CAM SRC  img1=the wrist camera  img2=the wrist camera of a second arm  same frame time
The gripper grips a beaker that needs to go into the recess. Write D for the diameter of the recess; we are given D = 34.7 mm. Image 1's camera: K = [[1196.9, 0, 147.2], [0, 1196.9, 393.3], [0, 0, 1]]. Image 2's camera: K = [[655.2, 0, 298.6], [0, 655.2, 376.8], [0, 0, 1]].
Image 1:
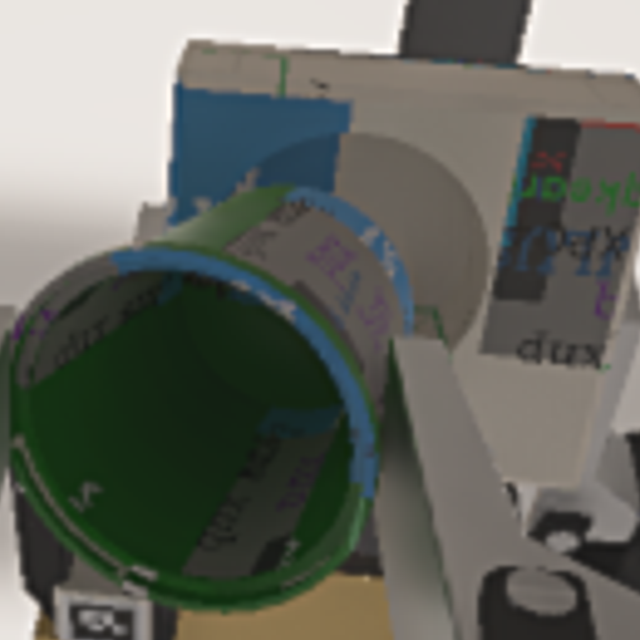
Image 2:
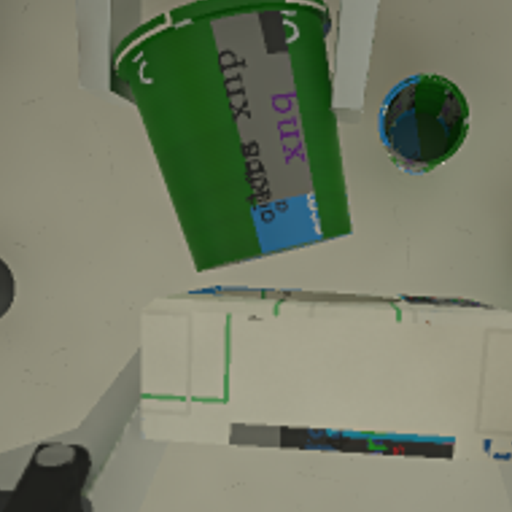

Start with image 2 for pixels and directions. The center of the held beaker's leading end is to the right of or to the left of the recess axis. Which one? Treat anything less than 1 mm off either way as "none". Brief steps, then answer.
Leading end at (274, 252), recess at (308, 295)
Gap along the axis ≈ 7.6 mm
Pushed straight in, it lands at (273, 294)
Its miss has a component of 35.2 px to the left
Scale that way ≈ 5.4 px/mm
Offset = 35.2 / 5.4 = 6.5 mm
=> Left
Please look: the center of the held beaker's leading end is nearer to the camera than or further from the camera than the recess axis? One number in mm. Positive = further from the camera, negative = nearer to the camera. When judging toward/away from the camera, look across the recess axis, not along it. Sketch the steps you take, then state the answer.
Image 2: leading end at (274, 252), recess at (308, 295)
Image 1: leading end at (290, 304), recess at (344, 271)
Let g be the gap along the axis, d the offset away from image 2's camera, and s the offset to the right in image 2
s ≈ -6.5 mm
In image 2 it looks 7.5 mm out along the axis: 1.0 g + 0.05 d = 7.5
In image 1 it looks 3.1 mm out along the axis: 0.36 g - 0.92 d + 0.13 s = 3.1
Solving: g = 7.6 mm, d = -1.3 mm
=> -1.3
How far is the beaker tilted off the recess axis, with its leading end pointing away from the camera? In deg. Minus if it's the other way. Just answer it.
-1
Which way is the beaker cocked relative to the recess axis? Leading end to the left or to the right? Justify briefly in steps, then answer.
Leading end at (274, 252)
30 mm back along its center line: (232, 83)
If it were straight, that would be at (281, 77)
The difference has a component of 49.1 px to the left
At about 5.74 px/mm, that's 49.1 / 5.74 = 8.6 mm
Its back end leans asin(8.6 / 30) = 17° that way, so its leading end points to the right
=> Right
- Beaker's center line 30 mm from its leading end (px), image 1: (201, 411)
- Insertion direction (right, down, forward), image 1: [0.11, -0.45, 0.89]
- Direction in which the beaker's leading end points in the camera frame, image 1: [0.39, -0.41, 0.82]
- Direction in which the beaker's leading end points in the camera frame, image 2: [0.24, 0.96, 0.16]
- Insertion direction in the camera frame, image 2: [-0.05, 0.98, 0.18]
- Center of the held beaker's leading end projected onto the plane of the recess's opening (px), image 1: (291, 280)
